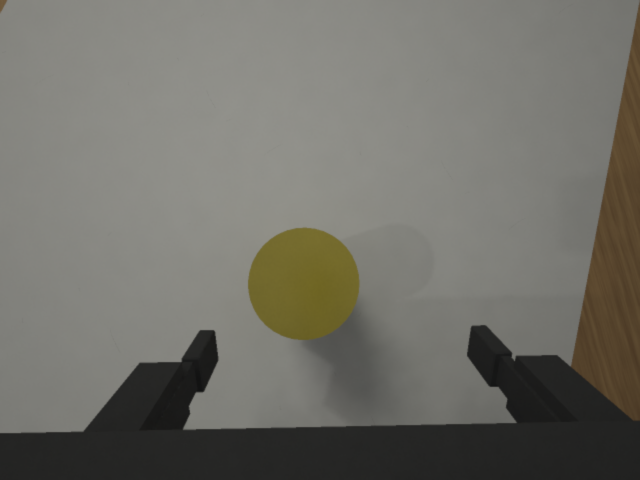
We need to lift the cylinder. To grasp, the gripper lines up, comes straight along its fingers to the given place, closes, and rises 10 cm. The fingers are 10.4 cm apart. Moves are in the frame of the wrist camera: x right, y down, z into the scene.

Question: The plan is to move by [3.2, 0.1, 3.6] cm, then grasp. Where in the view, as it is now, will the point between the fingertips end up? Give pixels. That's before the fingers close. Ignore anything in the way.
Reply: [397, 323]

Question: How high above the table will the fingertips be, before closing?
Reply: 2.8 cm

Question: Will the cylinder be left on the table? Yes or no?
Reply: Yes
